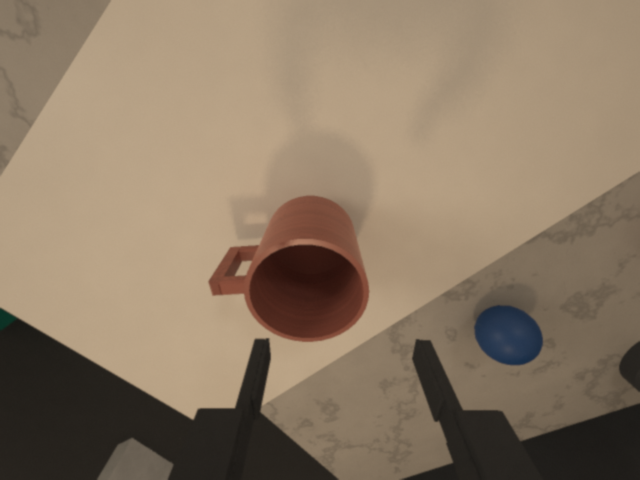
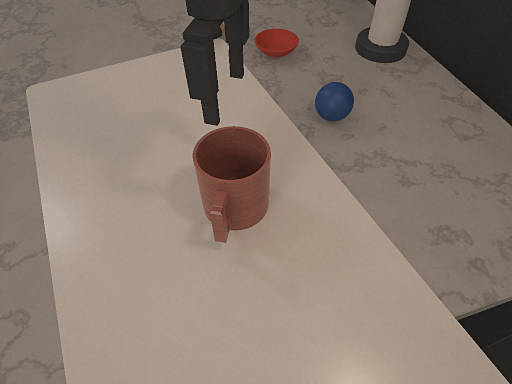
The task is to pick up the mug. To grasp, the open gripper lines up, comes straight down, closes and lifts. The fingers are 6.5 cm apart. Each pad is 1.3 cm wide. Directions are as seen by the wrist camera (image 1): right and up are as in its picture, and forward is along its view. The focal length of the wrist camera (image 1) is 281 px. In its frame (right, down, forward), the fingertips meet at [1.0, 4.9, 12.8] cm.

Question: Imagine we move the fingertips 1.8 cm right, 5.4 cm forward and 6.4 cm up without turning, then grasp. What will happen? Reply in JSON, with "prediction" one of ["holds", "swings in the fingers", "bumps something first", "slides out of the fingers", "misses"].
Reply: {"prediction": "bumps something first"}

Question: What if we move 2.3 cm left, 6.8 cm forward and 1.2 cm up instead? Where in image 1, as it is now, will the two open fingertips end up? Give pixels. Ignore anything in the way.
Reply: [254, 292] and [347, 292]

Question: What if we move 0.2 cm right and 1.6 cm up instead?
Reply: [274, 311] and [417, 312]

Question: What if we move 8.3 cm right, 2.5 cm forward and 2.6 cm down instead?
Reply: [431, 378] and [551, 378]

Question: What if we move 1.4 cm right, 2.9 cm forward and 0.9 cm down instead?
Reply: [305, 344] and [422, 345]

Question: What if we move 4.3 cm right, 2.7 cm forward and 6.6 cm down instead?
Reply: [356, 448] and [474, 449]

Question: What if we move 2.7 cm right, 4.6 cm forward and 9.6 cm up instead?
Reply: [326, 162] and [432, 163]

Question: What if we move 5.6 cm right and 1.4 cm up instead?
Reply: [394, 317] and [537, 318]

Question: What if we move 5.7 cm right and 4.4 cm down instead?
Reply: [394, 443] and [538, 445]
